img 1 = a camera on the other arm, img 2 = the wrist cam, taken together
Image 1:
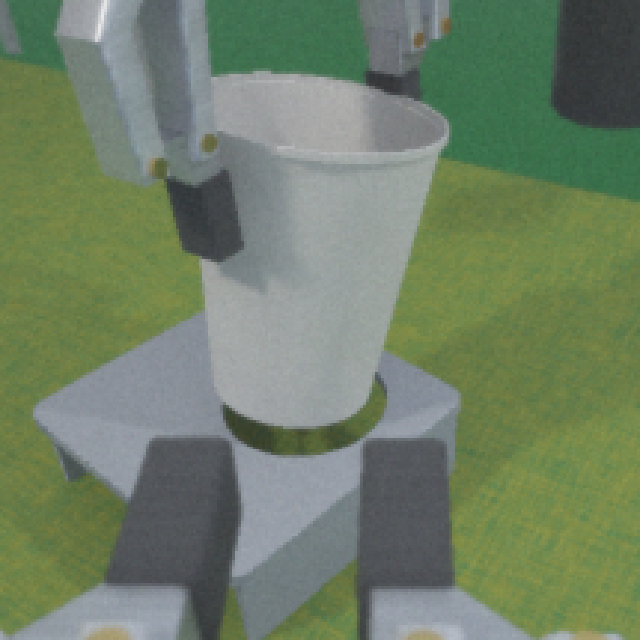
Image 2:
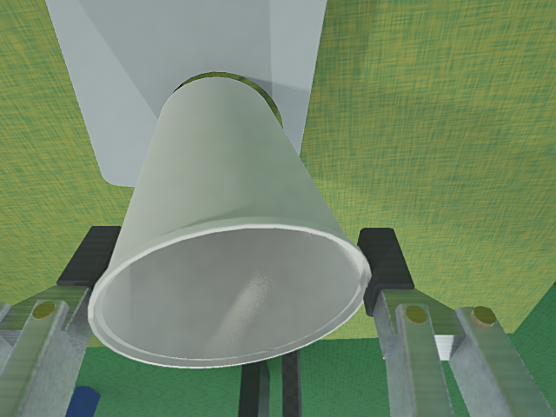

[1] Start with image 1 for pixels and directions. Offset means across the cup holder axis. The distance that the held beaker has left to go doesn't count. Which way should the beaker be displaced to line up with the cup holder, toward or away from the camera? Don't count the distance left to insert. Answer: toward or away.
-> toward
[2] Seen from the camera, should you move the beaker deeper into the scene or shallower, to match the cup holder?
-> Shallower
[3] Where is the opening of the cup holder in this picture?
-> [305, 399]
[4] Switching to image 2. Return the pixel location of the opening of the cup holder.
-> [224, 130]
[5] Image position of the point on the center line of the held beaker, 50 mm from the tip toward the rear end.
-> [228, 214]
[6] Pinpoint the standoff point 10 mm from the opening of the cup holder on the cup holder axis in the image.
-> [221, 142]
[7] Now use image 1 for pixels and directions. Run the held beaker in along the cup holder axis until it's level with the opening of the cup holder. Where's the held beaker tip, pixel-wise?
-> [294, 397]
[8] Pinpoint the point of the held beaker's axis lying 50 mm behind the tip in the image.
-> [305, 237]
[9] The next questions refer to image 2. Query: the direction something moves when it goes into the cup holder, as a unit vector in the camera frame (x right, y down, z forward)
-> [0.02, -0.69, 0.73]
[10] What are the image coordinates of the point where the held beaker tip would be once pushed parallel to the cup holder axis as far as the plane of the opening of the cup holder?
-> [220, 124]
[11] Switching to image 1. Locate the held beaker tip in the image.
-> [292, 381]
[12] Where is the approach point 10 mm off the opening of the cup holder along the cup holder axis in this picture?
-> [302, 375]
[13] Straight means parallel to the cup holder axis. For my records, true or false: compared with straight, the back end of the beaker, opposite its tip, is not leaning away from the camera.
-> False
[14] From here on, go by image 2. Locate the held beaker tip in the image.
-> [218, 132]
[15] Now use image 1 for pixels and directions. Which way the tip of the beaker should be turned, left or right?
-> It should be turned to the right.
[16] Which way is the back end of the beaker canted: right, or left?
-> It's canted right.
